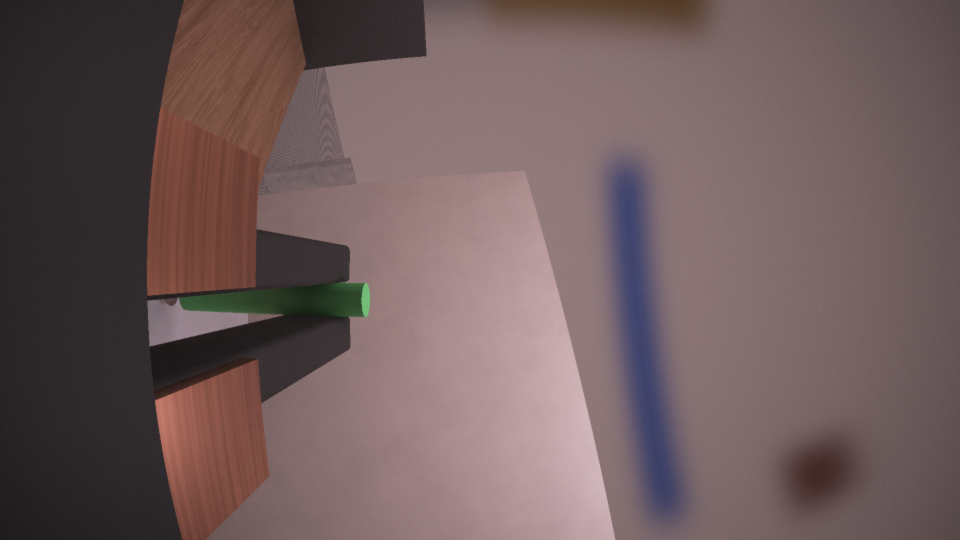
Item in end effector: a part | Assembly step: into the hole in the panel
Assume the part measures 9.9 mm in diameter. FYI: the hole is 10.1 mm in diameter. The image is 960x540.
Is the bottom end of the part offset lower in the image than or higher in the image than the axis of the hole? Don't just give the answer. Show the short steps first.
Leading end at (187, 295), hole at (170, 291)
Gap along the axis ≈ 8.2 mm
Pushed straight in, it lands at (168, 297)
Its miss has a component of 6.1 px down in the image
Scale that way ≈ 2.97 px/mm
Offset = 6.1 / 2.97 = 2.1 mm
Answer: lower

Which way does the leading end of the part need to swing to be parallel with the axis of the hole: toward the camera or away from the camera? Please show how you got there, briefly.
If it were straight, the part would be seen about 58° from end-on
It's seen about 53° from end-on
Its rear end leans 58 - 53 = 5° toward the camera, so its leading end points away from the camera
Answer: toward

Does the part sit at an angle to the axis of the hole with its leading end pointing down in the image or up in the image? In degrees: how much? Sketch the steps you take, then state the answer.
Leading end at (187, 295)
50 mm back along its center line: (322, 299)
If it were straight, that would be at (325, 283)
The difference has a component of 14.9 px down in the image
At about 3.35 px/mm, that's 14.9 / 3.35 = 4.4 mm
Its rear end leans asin(4.4 / 50) = 5° that way, so its leading end points up in the image
Answer: 5° up

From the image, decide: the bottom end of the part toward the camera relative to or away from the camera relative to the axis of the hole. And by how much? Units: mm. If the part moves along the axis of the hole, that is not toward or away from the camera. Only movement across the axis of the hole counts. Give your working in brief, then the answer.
Leading end at (187, 295), hole at (170, 291)
Gap along the axis ≈ 8.2 mm
Pushed straight in, it lands at (168, 297)
Its miss has a component of 2.7 px toward the camera
Scale that way ≈ 1.56 px/mm
Offset = 2.7 / 1.56 = 1.7 mm
Answer: 1.7 mm toward
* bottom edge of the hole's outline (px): (172, 305)
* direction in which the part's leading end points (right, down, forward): [-1.00, -0.01, 0.00]
